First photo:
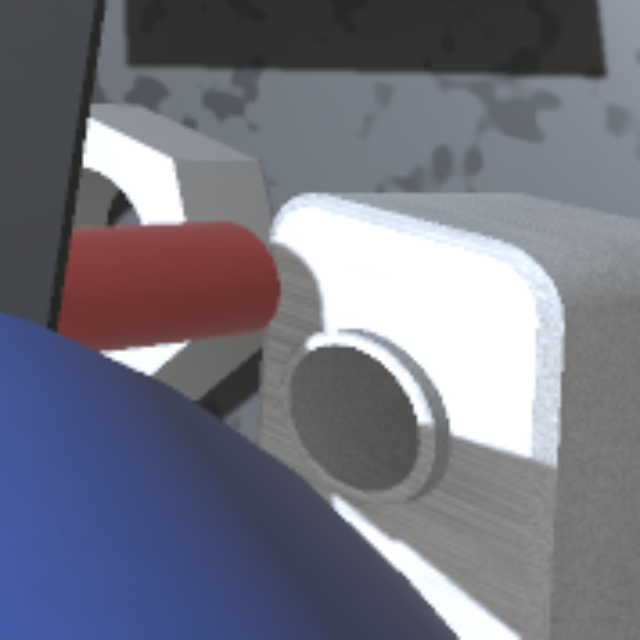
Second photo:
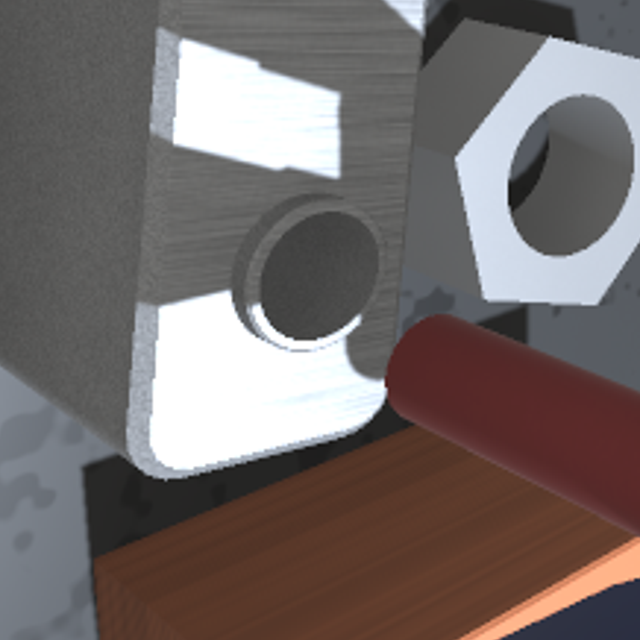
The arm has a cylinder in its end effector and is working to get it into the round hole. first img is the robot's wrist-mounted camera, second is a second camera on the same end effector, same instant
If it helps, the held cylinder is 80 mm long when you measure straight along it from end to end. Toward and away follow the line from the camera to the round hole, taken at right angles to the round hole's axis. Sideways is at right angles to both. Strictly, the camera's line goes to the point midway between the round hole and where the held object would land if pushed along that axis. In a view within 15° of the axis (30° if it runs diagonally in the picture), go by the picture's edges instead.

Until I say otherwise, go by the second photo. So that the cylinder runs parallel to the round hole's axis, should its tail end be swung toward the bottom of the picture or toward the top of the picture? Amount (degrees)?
down, 1.1°
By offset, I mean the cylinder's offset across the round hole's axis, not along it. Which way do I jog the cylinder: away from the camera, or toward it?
toward
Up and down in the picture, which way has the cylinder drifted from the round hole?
Down
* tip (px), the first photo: (230, 276)
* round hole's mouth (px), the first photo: (351, 416)
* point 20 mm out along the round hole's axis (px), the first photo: (228, 435)
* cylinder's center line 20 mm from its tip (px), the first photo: (106, 287)
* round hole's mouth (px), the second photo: (321, 276)
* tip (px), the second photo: (432, 367)
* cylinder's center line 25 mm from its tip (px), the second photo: (585, 437)
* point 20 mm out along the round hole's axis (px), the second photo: (436, 329)
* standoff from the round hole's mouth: 4.4 mm
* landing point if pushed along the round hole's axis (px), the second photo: (408, 355)
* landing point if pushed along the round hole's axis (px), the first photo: (254, 275)
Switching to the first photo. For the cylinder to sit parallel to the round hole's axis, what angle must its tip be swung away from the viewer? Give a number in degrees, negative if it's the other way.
0.5
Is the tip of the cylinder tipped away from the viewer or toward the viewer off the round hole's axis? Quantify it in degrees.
toward, 0.5°
